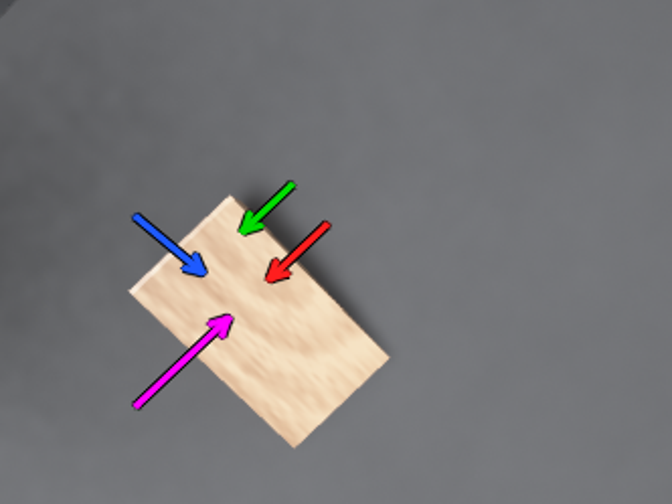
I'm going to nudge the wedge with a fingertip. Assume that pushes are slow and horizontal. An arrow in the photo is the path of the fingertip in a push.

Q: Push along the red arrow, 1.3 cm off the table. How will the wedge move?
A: It slides along with almost no turn.
